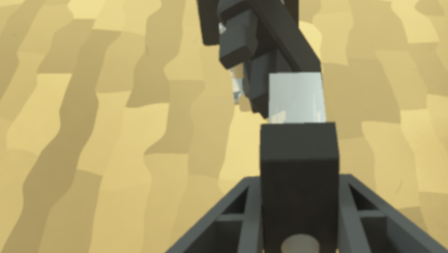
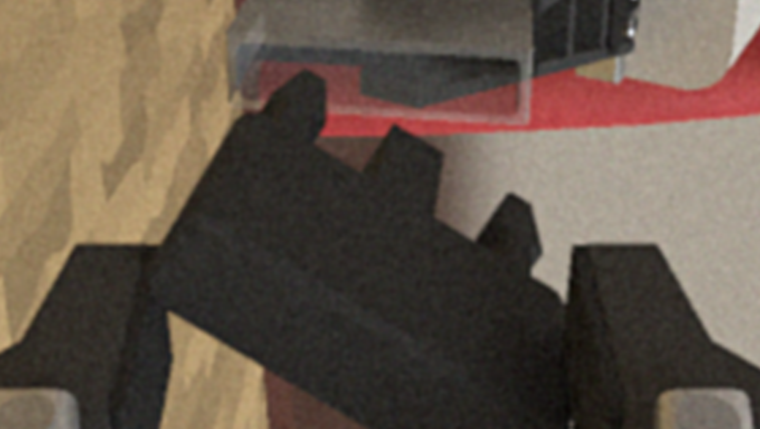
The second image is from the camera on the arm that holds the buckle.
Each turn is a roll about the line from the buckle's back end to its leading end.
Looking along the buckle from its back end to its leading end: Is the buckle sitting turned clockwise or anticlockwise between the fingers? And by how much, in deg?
clockwise, 30 degrees
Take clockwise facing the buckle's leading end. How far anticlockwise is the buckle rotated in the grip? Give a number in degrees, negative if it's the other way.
30
